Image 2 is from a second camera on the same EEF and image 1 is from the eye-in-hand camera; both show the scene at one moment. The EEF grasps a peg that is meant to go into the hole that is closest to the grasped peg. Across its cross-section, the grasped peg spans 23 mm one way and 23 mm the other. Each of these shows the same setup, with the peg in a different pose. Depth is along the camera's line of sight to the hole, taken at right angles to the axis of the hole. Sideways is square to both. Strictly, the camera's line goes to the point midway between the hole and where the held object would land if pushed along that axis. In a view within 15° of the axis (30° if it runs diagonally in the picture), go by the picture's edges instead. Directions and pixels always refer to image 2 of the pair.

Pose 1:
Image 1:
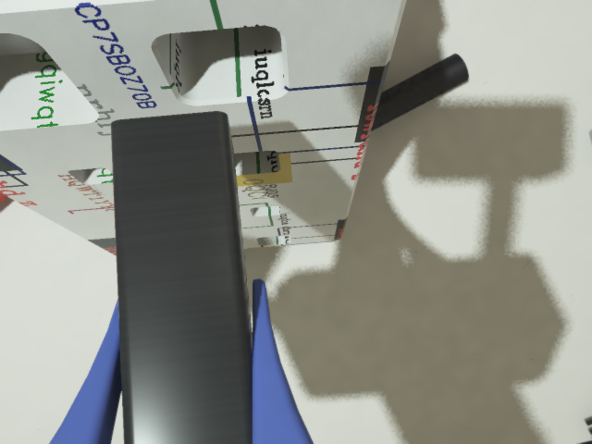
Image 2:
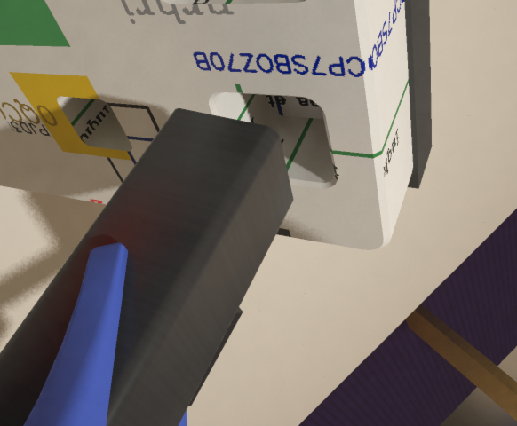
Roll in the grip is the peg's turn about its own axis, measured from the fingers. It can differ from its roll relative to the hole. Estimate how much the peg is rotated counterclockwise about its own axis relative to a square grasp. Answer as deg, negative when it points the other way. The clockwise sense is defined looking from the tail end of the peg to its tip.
-5
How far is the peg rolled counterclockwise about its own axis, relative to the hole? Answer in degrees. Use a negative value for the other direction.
-5
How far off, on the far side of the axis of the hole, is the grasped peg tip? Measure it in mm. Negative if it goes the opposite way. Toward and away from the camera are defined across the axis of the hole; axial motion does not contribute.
-9.4
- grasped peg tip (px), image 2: (235, 158)

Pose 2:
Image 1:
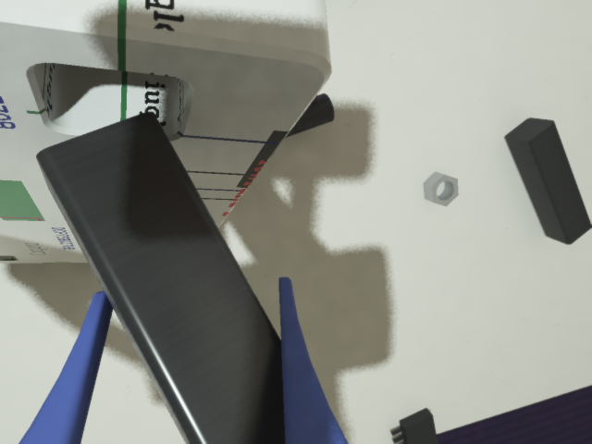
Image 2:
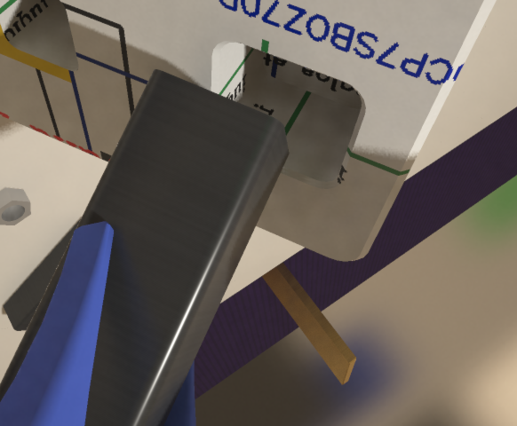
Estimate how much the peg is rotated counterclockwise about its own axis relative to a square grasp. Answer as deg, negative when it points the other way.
-24
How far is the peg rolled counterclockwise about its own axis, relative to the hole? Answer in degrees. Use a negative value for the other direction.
-1
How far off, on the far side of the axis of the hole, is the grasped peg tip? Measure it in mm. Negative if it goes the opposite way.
-0.6
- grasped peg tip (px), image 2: (226, 115)

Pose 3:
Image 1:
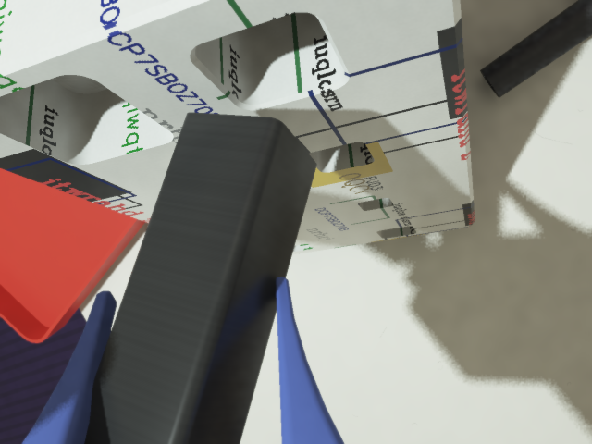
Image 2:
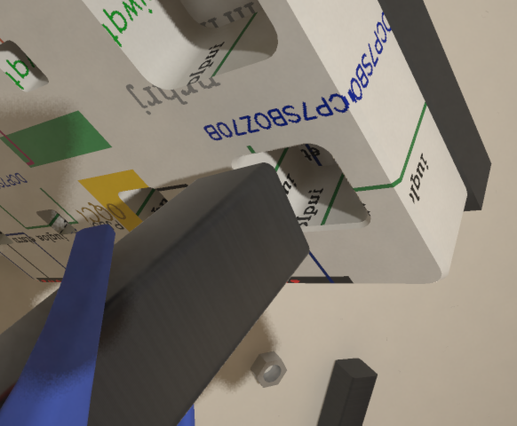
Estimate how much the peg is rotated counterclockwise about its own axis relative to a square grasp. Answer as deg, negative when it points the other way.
22
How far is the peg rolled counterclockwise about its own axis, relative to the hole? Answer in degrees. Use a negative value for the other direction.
2
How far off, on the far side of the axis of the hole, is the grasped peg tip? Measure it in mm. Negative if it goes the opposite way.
-2.1
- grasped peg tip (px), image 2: (250, 217)
